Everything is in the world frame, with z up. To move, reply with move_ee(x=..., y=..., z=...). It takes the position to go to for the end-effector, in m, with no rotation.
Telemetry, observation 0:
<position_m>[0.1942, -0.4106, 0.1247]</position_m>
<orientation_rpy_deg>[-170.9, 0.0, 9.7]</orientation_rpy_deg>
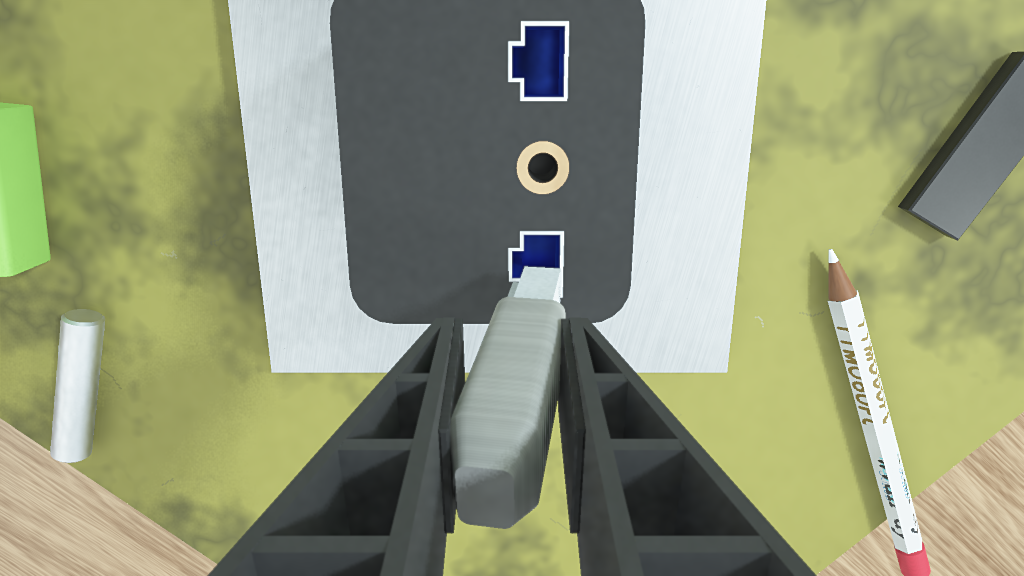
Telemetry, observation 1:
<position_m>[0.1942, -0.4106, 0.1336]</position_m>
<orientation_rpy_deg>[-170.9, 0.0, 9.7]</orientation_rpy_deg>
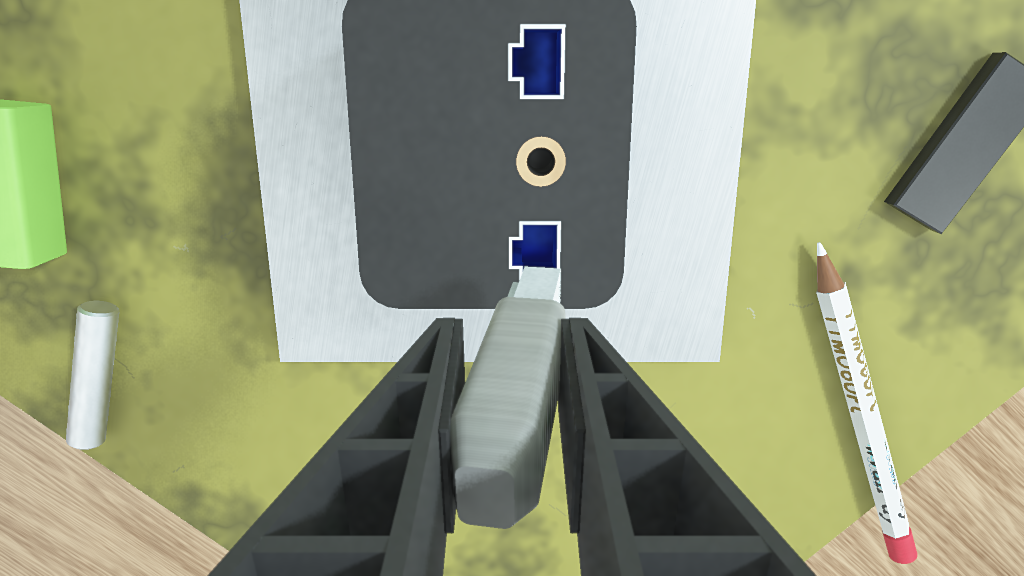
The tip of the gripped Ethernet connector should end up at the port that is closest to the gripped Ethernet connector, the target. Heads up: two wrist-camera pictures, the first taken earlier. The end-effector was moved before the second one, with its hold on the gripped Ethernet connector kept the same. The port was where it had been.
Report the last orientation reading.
[-170.9, 0.0, 9.7]
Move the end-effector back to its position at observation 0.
move_ee(x=0.1942, y=-0.4106, z=0.1247)
